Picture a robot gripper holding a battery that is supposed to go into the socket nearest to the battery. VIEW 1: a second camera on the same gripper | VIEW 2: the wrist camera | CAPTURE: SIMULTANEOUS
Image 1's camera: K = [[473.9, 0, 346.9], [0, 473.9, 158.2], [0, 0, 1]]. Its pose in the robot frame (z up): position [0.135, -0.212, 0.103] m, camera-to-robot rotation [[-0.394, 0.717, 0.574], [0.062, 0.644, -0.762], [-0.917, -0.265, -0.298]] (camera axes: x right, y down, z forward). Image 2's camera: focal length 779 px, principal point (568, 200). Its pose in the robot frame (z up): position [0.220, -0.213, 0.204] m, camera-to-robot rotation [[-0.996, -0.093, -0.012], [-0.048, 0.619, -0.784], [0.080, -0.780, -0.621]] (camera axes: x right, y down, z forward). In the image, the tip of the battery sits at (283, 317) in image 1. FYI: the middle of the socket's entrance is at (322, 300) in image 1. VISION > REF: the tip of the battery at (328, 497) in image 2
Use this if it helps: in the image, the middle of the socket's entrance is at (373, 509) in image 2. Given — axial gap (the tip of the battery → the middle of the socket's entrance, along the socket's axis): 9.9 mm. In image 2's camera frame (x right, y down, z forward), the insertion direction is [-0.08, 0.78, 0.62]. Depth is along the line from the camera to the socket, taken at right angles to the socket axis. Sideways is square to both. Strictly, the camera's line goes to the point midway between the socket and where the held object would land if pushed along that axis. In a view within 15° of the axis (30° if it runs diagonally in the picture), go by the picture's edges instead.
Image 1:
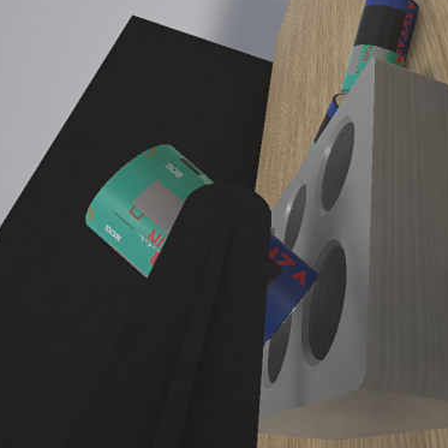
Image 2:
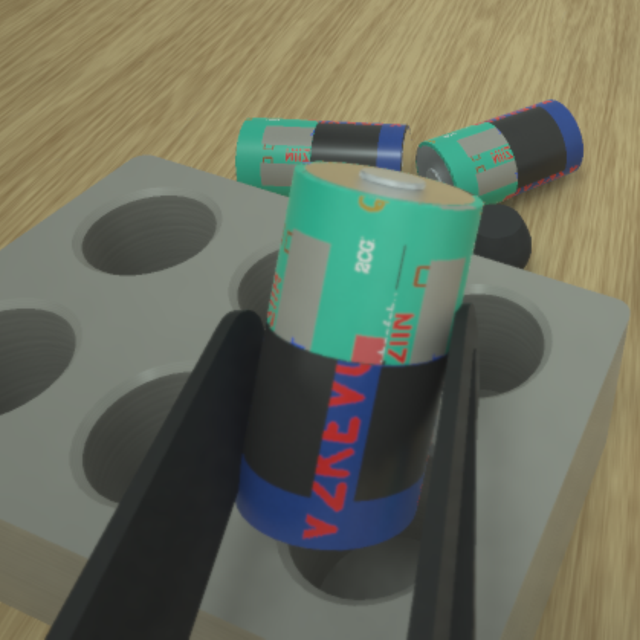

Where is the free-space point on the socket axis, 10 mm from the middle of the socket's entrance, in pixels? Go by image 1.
(290, 294)

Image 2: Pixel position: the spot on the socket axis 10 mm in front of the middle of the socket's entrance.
(369, 482)

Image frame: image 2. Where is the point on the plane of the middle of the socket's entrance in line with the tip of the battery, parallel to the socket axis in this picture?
(334, 525)

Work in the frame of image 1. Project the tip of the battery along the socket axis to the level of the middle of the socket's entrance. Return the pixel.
(314, 323)

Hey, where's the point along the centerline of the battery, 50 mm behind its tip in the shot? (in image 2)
(380, 242)

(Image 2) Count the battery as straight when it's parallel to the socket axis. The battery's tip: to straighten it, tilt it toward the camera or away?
Away, by 26°.

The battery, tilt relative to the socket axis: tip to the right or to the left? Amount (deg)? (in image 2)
Left, 19°

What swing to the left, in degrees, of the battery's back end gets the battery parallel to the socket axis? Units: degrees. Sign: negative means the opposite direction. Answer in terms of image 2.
19

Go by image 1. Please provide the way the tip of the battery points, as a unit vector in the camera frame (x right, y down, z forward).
[0.76, 0.65, -0.05]

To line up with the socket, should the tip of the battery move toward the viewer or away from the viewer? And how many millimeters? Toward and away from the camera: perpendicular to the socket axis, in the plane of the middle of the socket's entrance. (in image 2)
Away, 0.8 mm

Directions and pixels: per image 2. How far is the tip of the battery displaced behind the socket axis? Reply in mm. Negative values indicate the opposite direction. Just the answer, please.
-0.8
